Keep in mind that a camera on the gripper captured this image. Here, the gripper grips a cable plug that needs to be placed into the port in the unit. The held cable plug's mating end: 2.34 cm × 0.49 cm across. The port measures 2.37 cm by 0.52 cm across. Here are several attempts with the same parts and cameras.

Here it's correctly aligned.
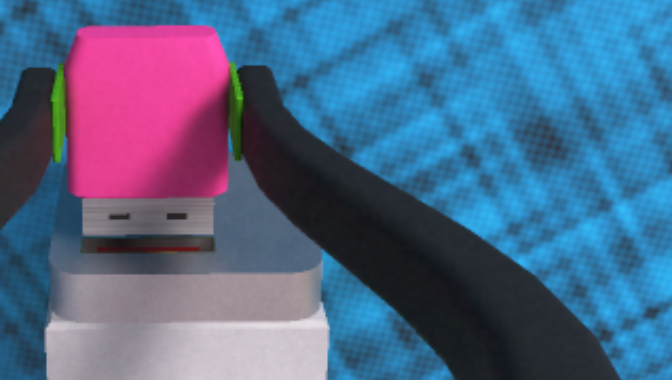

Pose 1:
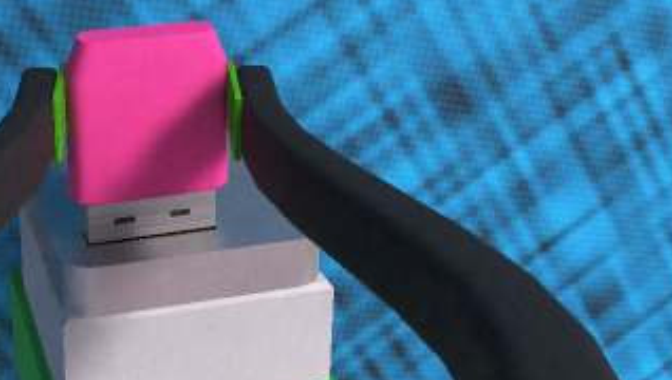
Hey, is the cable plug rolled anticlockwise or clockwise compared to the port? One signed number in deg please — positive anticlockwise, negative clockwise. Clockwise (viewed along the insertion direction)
0
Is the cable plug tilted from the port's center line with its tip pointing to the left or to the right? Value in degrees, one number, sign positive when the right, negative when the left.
0
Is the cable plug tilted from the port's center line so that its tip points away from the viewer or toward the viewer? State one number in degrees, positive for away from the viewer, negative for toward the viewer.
0
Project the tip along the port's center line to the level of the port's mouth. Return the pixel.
[149, 230]
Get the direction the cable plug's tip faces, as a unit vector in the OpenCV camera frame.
[0.02, 0.95, 0.32]
